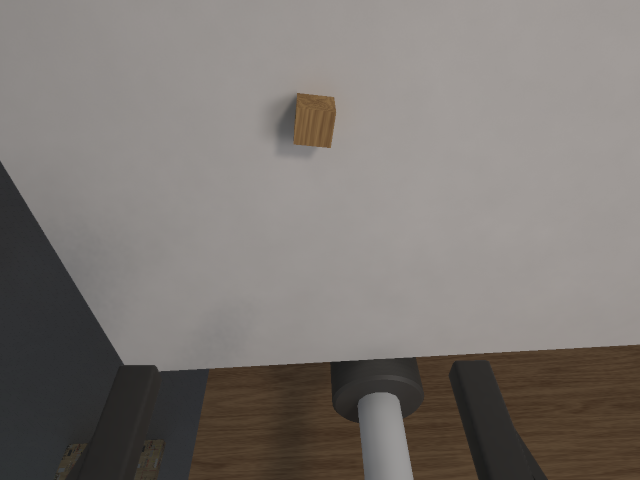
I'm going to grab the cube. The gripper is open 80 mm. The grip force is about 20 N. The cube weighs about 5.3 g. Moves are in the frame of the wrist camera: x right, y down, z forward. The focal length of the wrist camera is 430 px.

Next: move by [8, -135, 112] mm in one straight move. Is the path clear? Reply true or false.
false

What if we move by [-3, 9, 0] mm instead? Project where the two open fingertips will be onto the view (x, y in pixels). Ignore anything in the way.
[149, 404] and [440, 399]

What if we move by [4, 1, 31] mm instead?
[205, 346] and [435, 343]
